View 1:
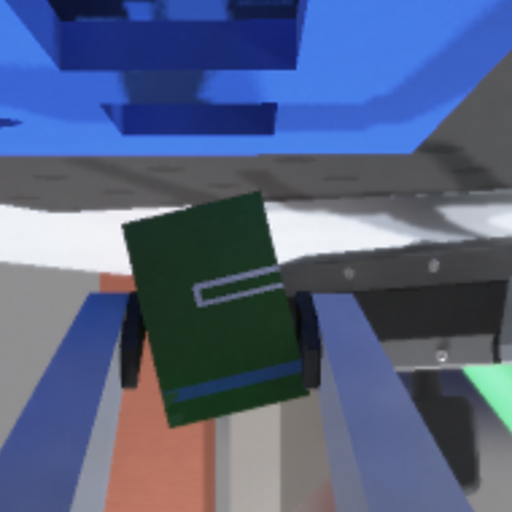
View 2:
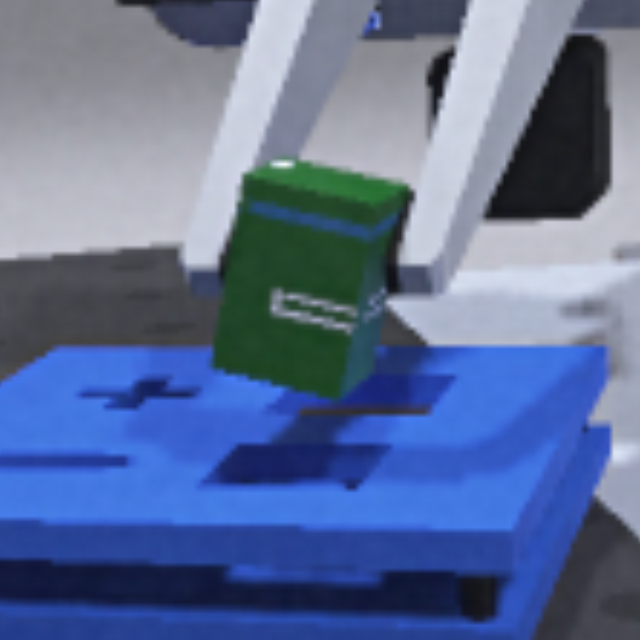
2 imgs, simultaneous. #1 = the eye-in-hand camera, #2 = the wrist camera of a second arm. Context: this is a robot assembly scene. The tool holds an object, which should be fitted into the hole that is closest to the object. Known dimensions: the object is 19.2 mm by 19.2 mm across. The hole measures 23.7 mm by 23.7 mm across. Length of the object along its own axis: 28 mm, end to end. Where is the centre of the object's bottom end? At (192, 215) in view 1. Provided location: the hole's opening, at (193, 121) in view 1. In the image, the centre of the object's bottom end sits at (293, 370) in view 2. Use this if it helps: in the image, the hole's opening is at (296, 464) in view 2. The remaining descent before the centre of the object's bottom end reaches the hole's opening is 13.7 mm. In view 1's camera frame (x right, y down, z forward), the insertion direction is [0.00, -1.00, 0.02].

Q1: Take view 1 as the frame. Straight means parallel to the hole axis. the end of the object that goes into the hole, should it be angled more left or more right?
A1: right
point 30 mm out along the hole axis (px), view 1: (193, 328)
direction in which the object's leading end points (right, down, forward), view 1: [-0.23, -0.97, 0.03]
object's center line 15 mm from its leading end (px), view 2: (311, 270)
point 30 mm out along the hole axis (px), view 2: (284, 260)
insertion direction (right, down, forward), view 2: [0.07, 0.96, 0.27]
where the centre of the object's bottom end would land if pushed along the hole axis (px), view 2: (298, 462)
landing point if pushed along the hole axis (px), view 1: (192, 119)
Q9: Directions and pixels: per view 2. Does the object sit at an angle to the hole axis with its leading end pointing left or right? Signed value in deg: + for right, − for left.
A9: -13
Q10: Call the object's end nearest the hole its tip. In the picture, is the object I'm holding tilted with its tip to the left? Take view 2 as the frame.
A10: Yes
